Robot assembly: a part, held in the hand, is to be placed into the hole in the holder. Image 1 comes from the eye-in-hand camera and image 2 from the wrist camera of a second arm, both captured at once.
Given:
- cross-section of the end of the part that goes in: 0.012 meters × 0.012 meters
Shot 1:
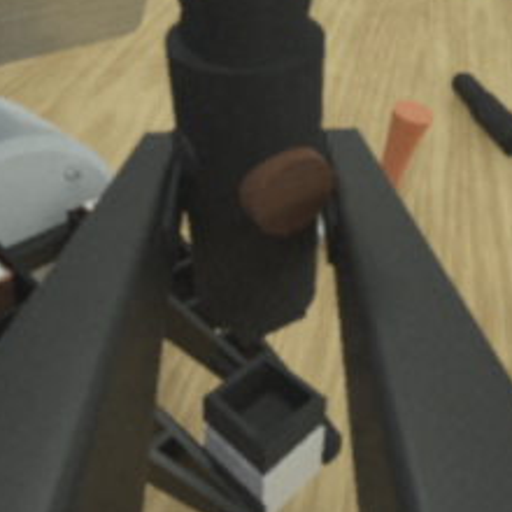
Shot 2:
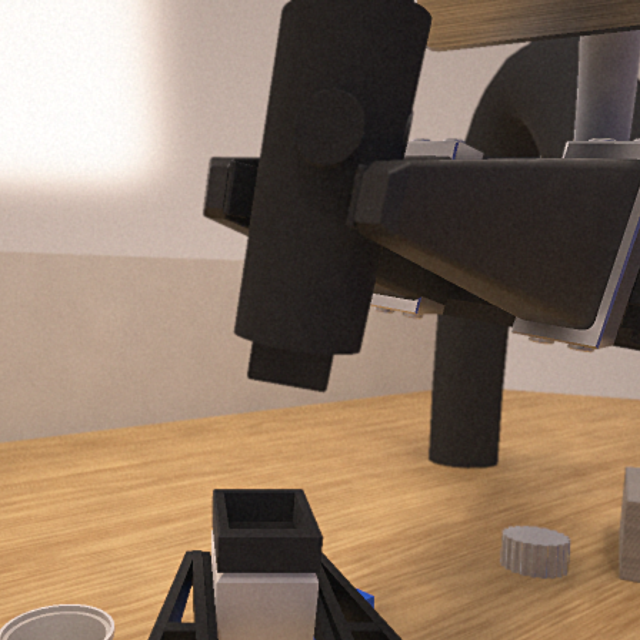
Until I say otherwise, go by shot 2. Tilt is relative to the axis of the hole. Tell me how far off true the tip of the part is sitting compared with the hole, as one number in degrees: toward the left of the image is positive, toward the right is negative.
6.3°
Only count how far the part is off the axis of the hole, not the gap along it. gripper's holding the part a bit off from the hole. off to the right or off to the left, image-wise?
to the right
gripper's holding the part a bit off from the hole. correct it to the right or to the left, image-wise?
to the left
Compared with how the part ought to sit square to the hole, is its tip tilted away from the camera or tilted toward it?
Toward it
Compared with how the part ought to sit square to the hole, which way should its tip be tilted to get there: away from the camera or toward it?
Away from the camera
